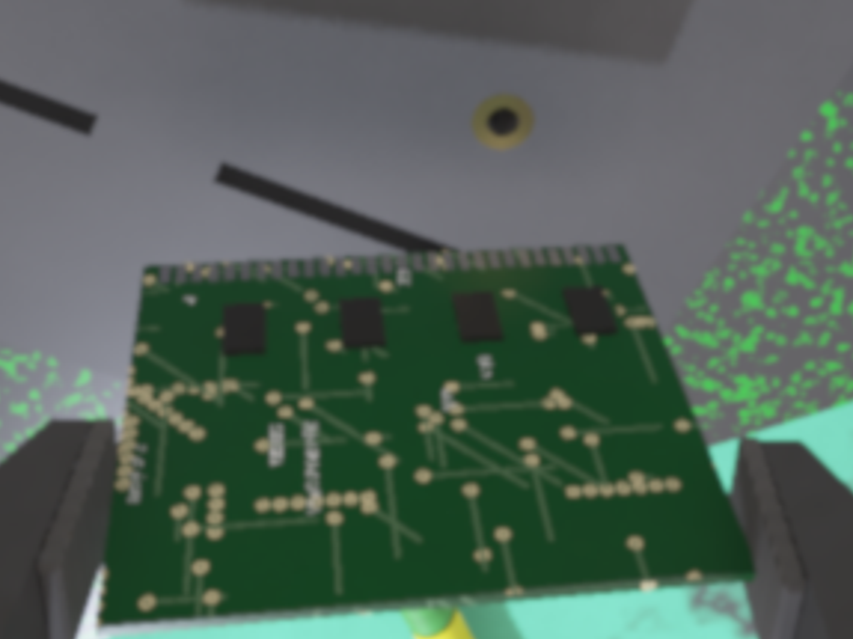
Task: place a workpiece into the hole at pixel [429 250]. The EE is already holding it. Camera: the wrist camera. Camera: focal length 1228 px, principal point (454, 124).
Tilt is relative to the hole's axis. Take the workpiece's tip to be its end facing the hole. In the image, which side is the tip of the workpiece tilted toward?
Left
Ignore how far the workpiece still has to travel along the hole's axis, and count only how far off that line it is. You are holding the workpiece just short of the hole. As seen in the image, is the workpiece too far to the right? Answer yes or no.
No
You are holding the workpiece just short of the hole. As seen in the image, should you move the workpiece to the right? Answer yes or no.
Yes
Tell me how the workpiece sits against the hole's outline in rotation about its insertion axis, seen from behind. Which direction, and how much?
Counterclockwise, 24 degrees
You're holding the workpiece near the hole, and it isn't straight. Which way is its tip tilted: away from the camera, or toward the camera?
toward
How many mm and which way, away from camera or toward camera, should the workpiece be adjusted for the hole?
9 mm away from the camera.
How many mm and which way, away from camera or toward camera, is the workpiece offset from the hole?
9 mm toward the camera.
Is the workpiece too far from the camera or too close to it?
Too close to the camera, by 9 mm.
